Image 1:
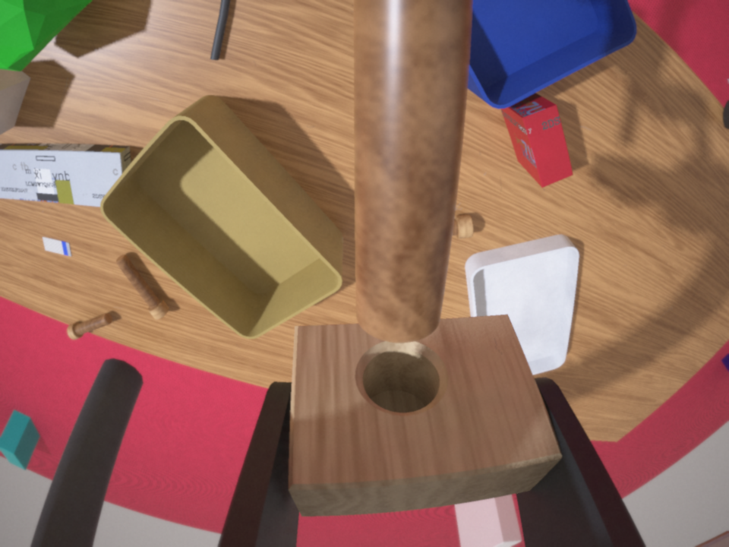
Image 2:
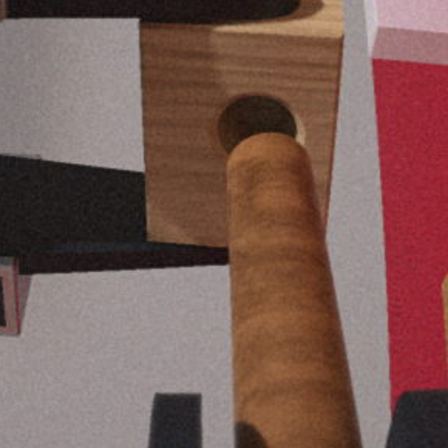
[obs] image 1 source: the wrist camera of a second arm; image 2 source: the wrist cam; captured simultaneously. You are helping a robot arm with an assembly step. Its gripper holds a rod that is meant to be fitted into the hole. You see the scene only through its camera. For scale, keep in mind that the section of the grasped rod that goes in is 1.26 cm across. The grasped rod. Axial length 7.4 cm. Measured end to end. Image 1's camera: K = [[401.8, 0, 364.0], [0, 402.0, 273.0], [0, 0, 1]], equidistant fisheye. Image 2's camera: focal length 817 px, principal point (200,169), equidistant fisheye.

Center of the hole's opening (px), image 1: (402,375)
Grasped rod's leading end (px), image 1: (397,318)
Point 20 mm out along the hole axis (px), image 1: (414,288)
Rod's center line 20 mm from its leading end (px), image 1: (405,195)
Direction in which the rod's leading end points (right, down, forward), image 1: [0.00, 0.83, 0.56]
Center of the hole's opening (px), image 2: (256,135)
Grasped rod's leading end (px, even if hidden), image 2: (268,166)
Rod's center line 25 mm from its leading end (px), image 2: (280,270)
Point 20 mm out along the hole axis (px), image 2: (247,203)
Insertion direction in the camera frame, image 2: [0.13, -0.52, 0.85]
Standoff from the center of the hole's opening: 11.4 mm
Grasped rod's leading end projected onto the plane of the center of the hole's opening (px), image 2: (272,129)
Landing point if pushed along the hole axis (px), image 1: (393,363)

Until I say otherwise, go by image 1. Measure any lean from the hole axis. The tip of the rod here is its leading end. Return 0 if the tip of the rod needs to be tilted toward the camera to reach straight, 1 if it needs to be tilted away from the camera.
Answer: 1

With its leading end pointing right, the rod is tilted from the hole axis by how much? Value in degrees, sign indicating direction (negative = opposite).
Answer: +1

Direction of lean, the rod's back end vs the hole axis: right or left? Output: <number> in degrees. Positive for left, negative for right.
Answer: +1

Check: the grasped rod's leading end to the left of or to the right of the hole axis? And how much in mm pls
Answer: Left, 1.8 mm

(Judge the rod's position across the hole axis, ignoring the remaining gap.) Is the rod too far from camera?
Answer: Yes

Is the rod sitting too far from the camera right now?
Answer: Yes
